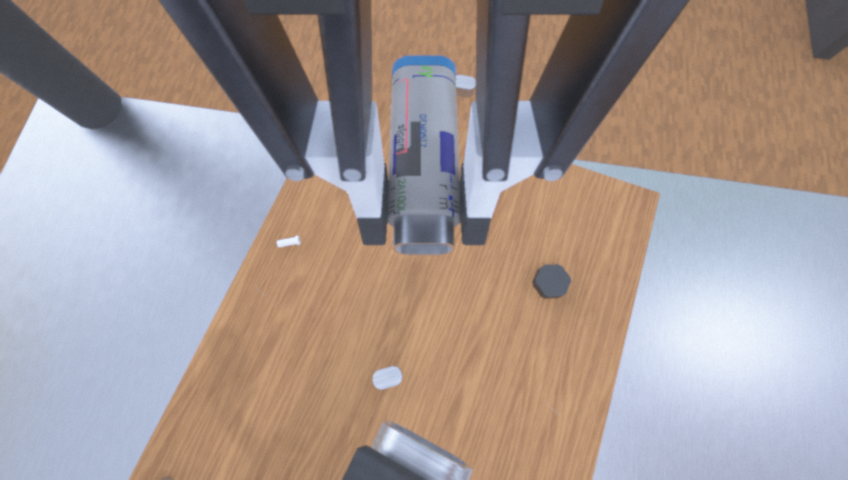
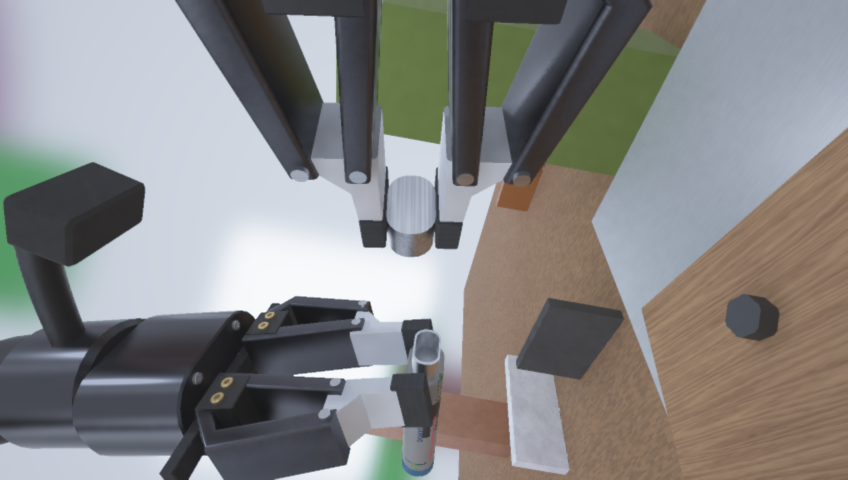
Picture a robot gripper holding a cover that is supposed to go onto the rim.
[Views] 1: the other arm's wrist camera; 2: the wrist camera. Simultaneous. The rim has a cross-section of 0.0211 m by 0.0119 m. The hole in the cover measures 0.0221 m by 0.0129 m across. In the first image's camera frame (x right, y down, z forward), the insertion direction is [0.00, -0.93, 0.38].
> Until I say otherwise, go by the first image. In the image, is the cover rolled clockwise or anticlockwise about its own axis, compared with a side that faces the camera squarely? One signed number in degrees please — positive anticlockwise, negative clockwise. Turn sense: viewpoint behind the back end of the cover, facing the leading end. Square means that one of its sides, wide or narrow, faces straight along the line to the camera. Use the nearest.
+3
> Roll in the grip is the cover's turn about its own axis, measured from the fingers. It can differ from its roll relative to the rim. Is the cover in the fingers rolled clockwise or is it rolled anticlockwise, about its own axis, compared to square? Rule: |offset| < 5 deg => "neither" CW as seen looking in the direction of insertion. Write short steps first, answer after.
Across its leading end, its midline runs from [384, 419] to [472, 468]
Square in the fingers, that would run from [384, 419] to [472, 468]
So it's rolled about 0°
Answer: neither
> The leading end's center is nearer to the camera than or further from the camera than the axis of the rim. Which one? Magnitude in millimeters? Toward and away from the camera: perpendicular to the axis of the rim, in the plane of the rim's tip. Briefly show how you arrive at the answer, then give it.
The first image: leading end at [427, 443], rim at [424, 249]
The second image: leading end at [411, 228], rim at [427, 346]
Let g be the gap along the axis, d the offset away from the first image's camera, and s the offset to the right in the first image
s ≈ 0.9 mm
In the first image it looks 50.8 mm out along the axis: 0.93 g + 0.36 d = 50.8
In the second image it looks -9.5 mm across the axis (right is positive): 1.0 d + 0.01 s = -9.5
Solving: g = 58.3 mm, d = -9.5 mm
Answer: nearer, 9.5 mm
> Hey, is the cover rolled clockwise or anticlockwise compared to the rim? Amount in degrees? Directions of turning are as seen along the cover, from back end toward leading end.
anticlockwise, 6 deg
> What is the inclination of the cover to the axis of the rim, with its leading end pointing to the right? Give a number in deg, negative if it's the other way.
+26
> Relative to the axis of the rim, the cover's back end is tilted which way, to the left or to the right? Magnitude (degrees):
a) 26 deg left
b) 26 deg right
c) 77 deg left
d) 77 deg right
a
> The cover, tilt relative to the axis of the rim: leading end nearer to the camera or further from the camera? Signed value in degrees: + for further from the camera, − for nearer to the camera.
-1
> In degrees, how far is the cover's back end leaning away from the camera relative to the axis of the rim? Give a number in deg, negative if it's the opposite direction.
+1
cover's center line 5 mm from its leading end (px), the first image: [418, 462]
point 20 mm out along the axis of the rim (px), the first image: [424, 307]
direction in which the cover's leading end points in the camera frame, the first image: [0.44, -0.84, 0.32]
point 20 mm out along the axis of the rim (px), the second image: [429, 311]
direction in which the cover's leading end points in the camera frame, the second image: [-0.04, 0.56, 0.83]
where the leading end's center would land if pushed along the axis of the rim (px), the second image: [406, 342]
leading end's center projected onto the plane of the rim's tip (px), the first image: [426, 238]
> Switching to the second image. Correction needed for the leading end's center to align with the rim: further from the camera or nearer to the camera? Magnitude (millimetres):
nearer, 1.4 mm
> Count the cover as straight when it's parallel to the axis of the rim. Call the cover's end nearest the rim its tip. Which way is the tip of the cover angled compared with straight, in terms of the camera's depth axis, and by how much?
Away from the camera, 26°
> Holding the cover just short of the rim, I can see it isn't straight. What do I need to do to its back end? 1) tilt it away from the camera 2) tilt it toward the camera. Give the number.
1
